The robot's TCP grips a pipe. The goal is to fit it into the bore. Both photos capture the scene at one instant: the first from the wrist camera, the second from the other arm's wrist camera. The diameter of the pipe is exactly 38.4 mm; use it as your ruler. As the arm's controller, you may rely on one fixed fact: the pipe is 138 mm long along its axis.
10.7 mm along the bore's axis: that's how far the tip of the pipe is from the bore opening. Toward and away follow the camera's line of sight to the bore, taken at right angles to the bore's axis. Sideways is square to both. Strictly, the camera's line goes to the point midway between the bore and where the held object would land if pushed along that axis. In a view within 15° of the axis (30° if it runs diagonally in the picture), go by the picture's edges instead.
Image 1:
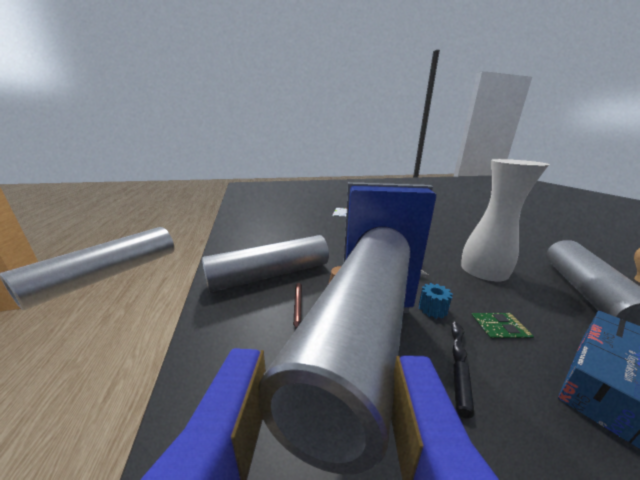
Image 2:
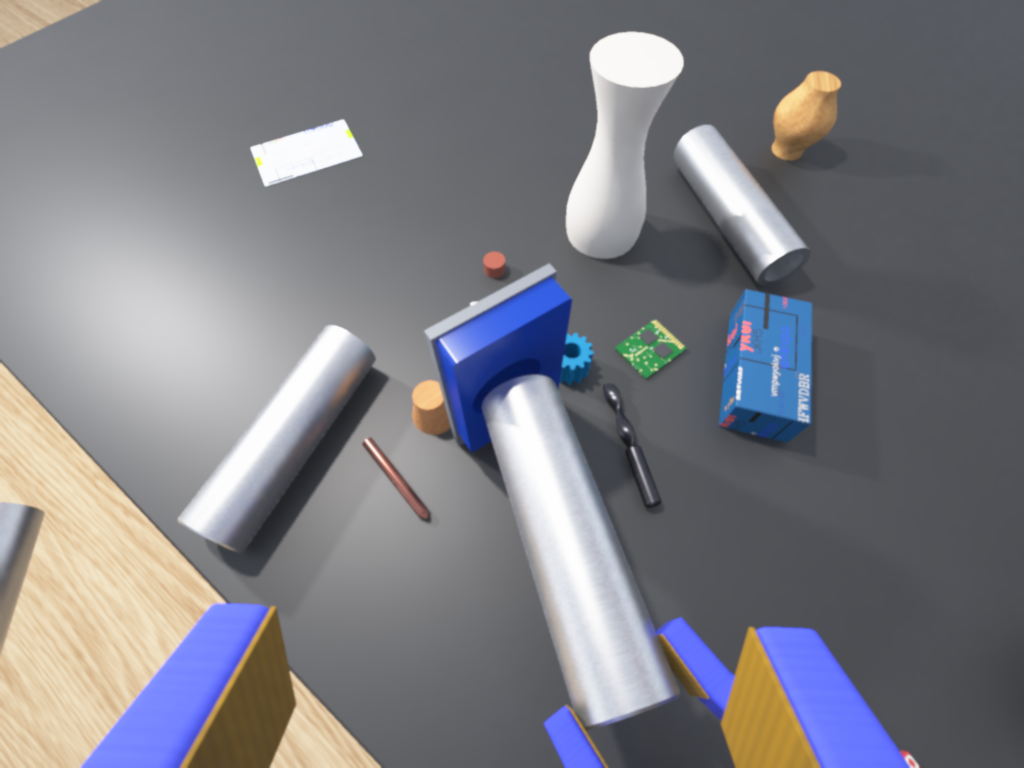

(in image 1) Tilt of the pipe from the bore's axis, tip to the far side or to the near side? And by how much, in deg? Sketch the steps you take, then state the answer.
Tip at x=383, y=251
50 mm back along its center line: x=372, y=280
If it were straight, that would be at x=397, y=289
The difference has a component of 14.0 px to the near side
At about 1.44 px/mm, that's 14.0 / 1.44 = 9.7 mm
Its rear end leans asin(9.7 / 50) = 11° that way, so its tip points to the far side
=> far side, 11°
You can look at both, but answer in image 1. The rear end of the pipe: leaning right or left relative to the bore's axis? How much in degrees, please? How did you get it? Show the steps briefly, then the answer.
Tip at x=383, y=251
50 mm back along its center line: x=372, y=280
If it were straight, that would be at x=397, y=289
The difference has a component of 20.9 px left
At about 1.73 px/mm, that's 20.9 / 1.73 = 12.1 mm
Its rear end leans asin(12.1 / 50) = 14° that way, so its tip points right
=> left, 14°
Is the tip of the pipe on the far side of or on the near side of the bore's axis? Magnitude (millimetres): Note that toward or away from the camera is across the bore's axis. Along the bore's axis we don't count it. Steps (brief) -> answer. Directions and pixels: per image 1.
Image 1: tip at x=383, y=251, bore at x=380, y=250
Image 2: tip at x=519, y=398, bore at x=507, y=387
Let g be the gap along the axis, d the offset away from image 1's camera, and s the offset to the right in image 1
s ≈ 2.0 mm
In image 1 it looks 1.4 mm out along the axis: 0.47 g + 0.88 d - 0.01 s = 1.4
In image 2 it looks 8.1 mm out along the axis: 0.92 g + 0.39 d - 0.05 s = 8.1
Solving: g = 10.6 mm, d = -4.1 mm
=> near side, 4.1 mm
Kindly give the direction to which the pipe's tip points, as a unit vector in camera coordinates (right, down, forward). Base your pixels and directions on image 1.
[0.32, -0.30, 0.90]
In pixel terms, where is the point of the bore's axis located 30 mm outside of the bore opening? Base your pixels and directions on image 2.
x=541, y=432
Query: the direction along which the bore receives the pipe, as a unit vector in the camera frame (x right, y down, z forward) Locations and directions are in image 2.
[-0.56, -0.73, 0.39]
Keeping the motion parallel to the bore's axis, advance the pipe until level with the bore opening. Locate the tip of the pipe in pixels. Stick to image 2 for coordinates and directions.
x=507, y=382
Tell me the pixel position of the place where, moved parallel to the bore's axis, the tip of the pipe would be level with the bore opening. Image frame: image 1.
x=381, y=245
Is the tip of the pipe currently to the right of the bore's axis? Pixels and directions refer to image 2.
yes
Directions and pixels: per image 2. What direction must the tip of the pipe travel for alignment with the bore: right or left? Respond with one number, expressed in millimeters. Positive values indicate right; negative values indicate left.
-1.4
